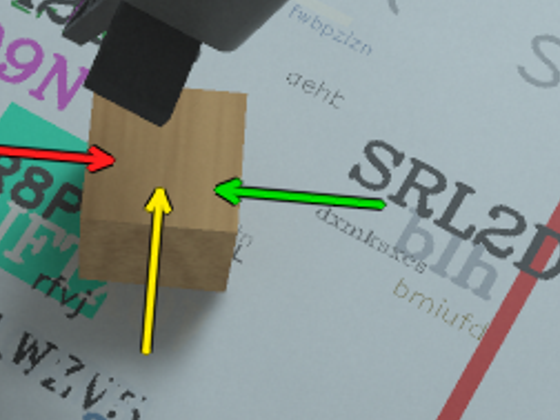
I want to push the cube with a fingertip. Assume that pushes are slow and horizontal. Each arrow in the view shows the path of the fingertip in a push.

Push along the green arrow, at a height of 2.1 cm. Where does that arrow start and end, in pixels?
From (381, 204) to (219, 189)

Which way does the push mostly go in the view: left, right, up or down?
left

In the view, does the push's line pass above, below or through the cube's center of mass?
Through it

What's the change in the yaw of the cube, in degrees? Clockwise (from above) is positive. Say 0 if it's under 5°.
0
